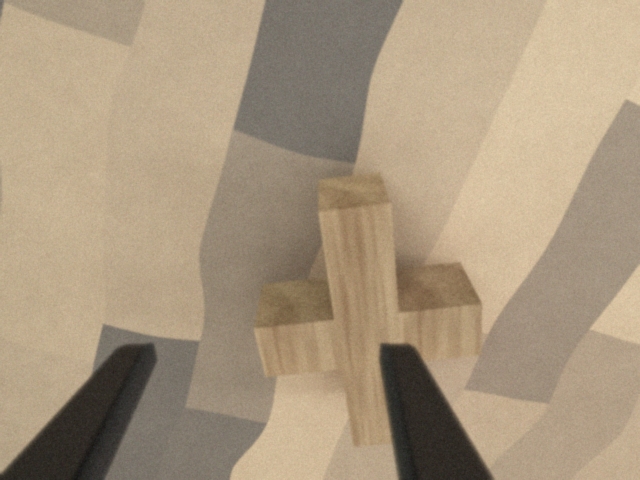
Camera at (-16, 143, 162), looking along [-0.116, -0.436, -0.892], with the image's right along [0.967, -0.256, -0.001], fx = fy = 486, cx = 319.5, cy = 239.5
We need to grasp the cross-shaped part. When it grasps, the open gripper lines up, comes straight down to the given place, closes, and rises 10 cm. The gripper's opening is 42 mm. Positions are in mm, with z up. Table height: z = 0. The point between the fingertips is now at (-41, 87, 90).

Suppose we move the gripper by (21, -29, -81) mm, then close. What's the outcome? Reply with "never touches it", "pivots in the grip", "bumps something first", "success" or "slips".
success

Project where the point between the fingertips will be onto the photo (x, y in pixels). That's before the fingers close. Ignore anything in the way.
(369, 254)
